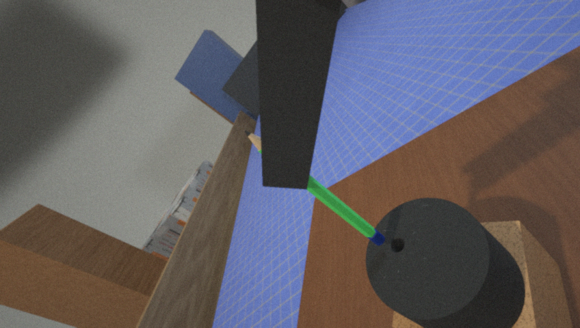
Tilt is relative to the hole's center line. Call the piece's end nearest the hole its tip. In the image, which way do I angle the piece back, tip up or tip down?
Tip up
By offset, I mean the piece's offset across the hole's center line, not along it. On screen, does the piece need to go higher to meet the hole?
Yes
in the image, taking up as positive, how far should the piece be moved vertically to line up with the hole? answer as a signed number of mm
+4 mm
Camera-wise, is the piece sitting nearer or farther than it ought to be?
farther
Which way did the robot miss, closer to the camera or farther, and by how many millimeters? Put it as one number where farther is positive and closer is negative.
+5 mm
